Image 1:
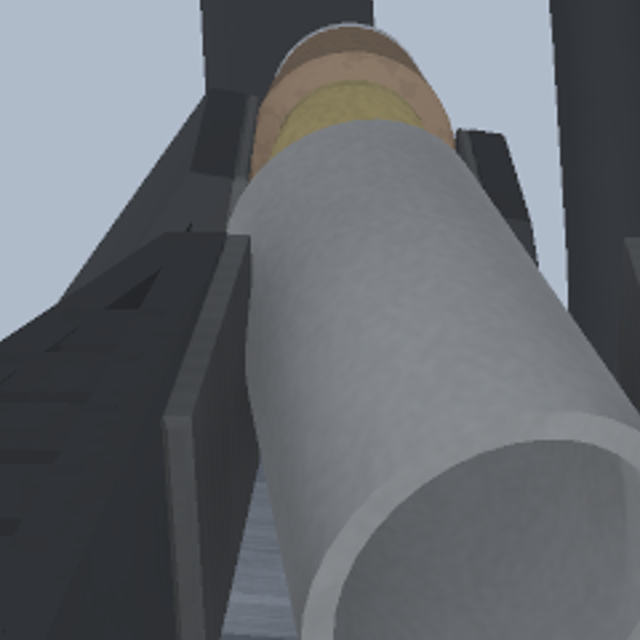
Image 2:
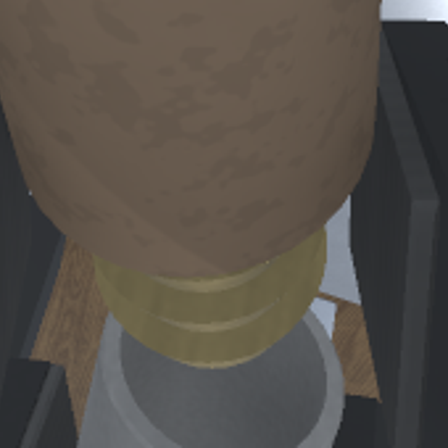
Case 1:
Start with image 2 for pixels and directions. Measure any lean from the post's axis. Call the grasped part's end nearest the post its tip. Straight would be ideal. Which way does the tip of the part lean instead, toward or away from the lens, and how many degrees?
Away from the lens, 13°

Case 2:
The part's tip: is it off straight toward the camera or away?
Away, by 13°.

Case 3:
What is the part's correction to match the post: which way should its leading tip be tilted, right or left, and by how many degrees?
Left, 16 degrees

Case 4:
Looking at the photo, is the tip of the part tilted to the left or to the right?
To the right.
